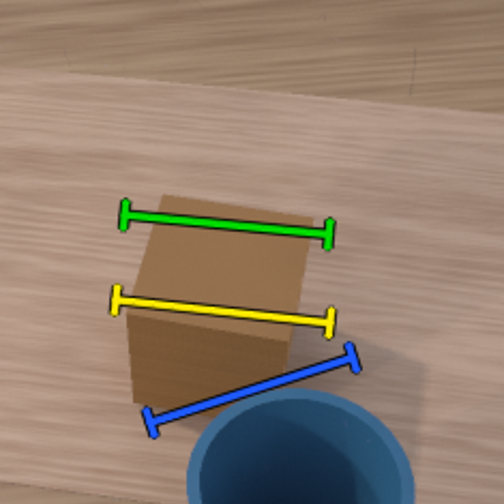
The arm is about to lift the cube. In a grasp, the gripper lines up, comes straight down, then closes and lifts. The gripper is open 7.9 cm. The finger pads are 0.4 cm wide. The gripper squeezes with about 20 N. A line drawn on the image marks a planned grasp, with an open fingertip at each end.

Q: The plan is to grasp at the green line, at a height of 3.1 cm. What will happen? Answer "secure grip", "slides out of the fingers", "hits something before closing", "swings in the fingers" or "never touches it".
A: never touches it
